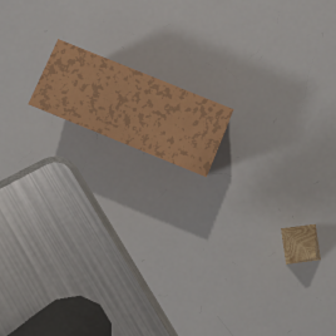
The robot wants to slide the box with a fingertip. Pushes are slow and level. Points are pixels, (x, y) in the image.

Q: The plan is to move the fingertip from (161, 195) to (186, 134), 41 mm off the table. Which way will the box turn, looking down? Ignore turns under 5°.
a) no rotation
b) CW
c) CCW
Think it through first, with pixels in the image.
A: In the image, it goes mostly up.
The center of mass is at (140, 113).
The push's line passes right of the center of mass.
Pushing up, right of the center of mass, turns it counterclockwise.
Answer: c
